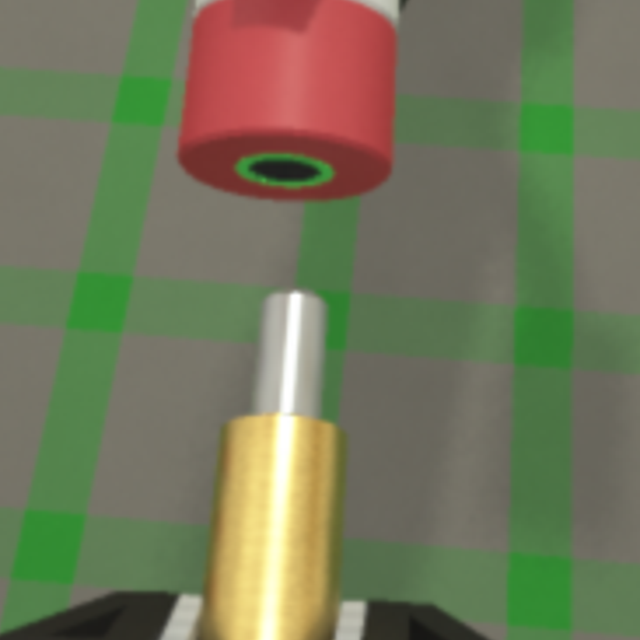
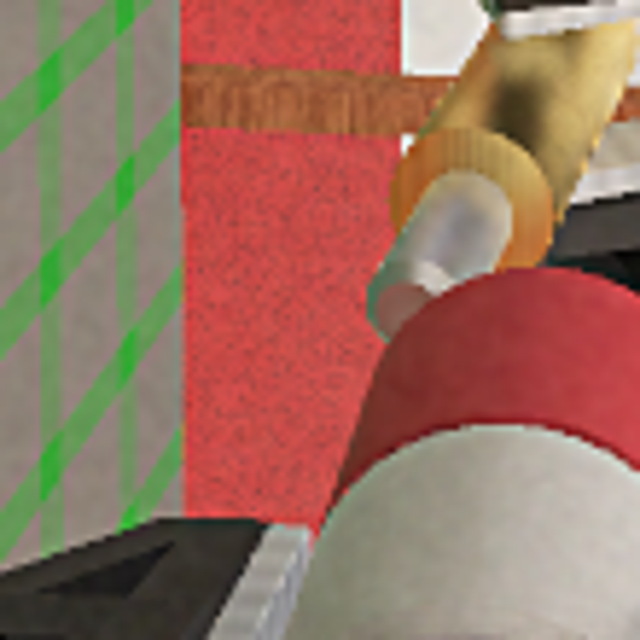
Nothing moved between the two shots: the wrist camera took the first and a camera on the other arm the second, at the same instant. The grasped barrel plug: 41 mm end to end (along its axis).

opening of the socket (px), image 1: [284, 170]
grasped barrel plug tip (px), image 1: [295, 296]
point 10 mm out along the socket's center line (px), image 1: [274, 296]
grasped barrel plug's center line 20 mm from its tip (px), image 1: [273, 562]
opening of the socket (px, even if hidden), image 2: [541, 430]
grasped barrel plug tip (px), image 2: [409, 316]
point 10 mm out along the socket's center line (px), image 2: [564, 313]
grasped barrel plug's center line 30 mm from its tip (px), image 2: [553, 63]
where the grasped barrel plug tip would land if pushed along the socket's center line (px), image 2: [379, 410]
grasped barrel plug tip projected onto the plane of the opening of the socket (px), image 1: [302, 200]

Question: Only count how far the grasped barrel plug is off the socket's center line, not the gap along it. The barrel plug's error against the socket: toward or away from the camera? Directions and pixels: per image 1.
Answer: Away

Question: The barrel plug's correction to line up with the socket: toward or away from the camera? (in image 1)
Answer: Toward

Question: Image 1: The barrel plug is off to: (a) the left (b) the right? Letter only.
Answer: b

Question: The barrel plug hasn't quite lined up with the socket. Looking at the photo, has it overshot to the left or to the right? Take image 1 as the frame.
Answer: It has overshot to the right.

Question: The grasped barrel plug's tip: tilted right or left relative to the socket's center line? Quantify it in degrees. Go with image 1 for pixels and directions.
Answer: right, 1 degree

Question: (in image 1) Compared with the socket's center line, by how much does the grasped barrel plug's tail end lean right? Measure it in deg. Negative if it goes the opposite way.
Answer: -1

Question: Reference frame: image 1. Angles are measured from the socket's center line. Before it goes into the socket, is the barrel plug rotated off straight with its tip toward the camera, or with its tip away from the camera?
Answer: It's rotated with its tip away from the camera.

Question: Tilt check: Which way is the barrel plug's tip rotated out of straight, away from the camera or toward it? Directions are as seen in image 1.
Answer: The tip is rotated 8° away from the camera.

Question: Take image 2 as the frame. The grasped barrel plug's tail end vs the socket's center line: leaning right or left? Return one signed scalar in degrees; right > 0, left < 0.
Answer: 8

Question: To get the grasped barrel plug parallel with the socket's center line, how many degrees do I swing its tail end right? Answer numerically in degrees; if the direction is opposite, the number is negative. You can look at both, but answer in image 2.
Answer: -8
